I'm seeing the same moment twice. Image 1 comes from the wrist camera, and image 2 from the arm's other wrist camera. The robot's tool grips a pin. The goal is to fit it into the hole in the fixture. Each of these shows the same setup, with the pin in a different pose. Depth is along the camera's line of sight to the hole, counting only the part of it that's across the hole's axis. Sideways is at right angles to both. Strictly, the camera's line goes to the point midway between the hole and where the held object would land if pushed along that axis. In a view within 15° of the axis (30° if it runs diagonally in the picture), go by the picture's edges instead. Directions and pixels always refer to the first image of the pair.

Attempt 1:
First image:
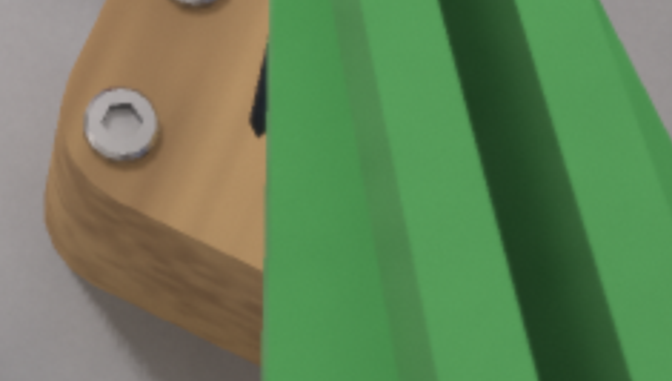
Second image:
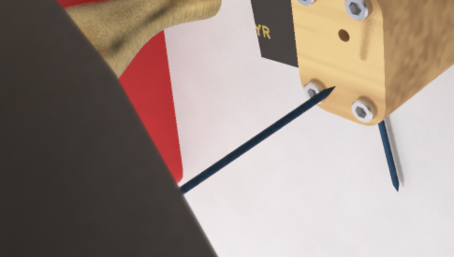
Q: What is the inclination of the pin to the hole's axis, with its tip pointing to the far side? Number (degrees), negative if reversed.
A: -8
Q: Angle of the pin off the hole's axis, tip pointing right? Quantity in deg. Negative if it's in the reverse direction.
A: 5
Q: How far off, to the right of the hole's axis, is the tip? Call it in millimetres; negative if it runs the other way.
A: -7.8
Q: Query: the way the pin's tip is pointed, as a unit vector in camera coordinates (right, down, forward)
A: [0.01, 0.55, 0.83]

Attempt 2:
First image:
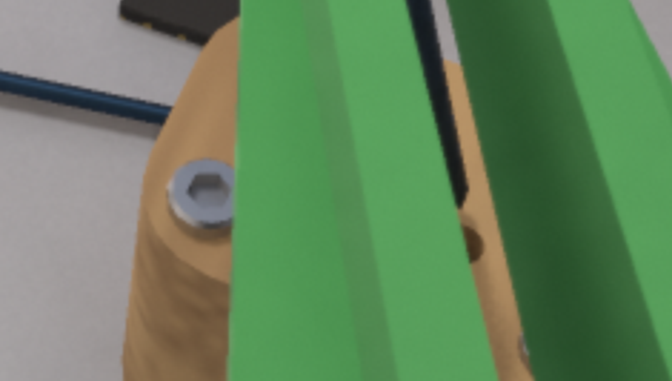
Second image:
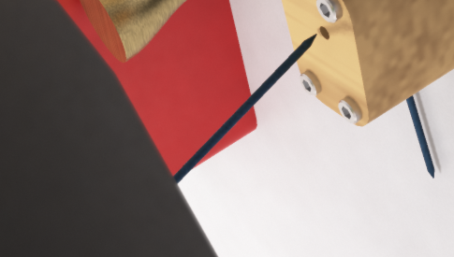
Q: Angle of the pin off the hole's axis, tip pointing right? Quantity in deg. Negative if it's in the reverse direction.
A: 14
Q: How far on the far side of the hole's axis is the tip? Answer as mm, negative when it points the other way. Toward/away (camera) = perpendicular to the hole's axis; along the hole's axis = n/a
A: 2.5
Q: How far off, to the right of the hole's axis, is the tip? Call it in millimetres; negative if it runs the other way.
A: -1.0
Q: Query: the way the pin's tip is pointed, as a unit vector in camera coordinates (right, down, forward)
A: [0.26, 0.64, 0.72]

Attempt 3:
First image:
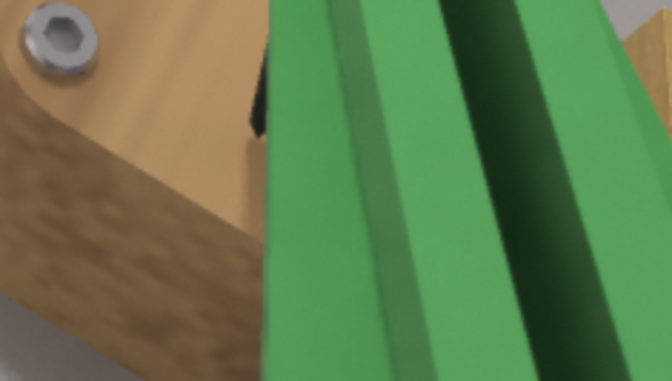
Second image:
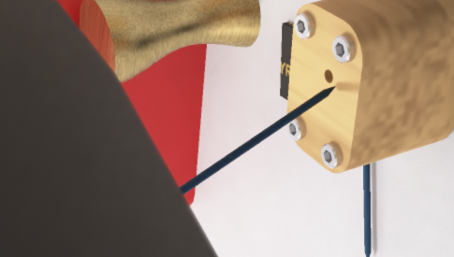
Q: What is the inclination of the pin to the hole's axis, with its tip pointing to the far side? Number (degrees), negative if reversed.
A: 11
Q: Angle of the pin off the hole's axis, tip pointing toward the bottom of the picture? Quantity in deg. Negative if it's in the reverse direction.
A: 13
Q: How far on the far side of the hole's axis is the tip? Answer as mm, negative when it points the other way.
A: -3.1
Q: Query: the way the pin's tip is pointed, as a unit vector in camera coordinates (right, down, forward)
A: [0.01, 0.55, 0.83]

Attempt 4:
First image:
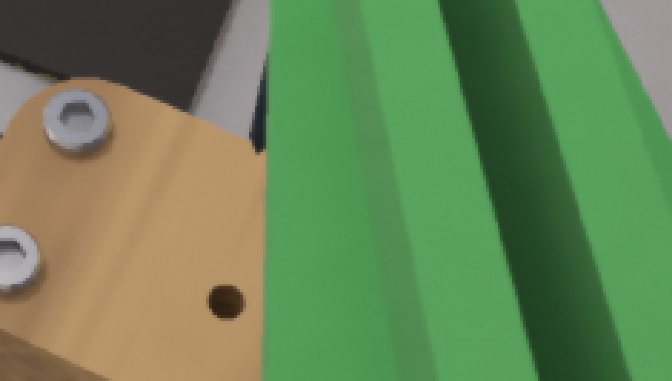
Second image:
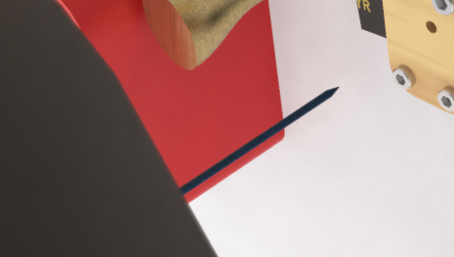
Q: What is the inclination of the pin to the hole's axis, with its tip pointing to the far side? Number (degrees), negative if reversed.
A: -1
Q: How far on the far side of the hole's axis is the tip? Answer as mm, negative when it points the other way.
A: 1.3
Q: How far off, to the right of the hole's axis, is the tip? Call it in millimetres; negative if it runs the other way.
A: -0.3
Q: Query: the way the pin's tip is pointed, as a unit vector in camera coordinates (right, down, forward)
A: [0.01, 0.57, 0.82]

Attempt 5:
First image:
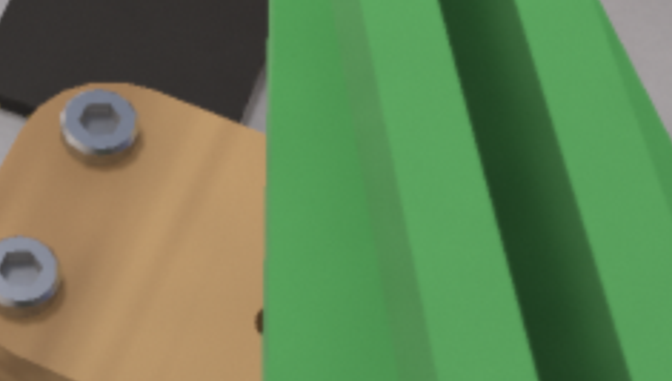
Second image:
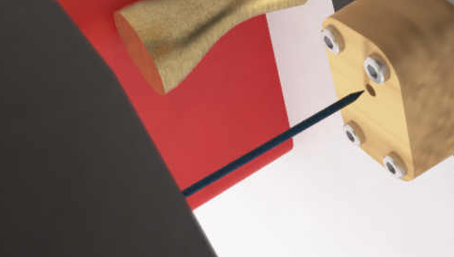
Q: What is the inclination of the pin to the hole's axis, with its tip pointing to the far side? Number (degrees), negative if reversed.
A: -6
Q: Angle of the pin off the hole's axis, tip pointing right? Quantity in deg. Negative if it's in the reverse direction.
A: 2
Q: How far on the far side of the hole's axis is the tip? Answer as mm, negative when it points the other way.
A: 1.9
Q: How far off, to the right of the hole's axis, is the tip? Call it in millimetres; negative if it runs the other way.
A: -0.5
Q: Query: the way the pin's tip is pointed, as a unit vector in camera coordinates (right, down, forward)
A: [0.01, 0.74, 0.67]

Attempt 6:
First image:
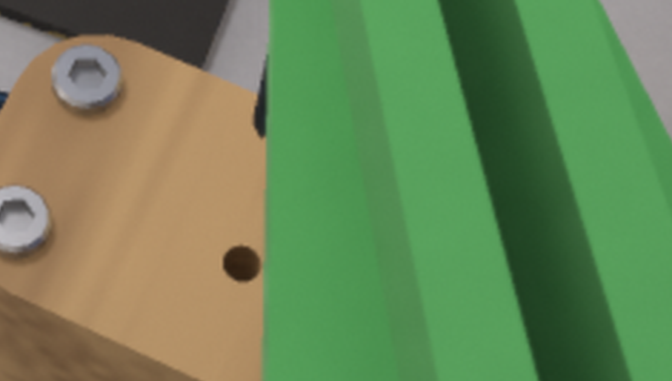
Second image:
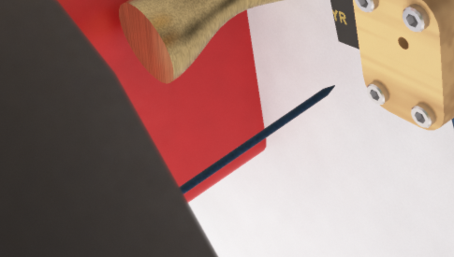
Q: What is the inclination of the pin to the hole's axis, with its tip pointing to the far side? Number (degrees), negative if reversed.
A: 0
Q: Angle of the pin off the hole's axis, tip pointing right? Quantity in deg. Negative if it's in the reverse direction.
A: 0
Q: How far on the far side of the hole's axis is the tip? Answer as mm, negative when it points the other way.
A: 2.7
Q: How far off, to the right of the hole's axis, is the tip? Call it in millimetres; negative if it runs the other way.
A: -0.8
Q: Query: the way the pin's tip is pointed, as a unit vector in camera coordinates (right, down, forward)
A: [0.02, 0.55, 0.83]
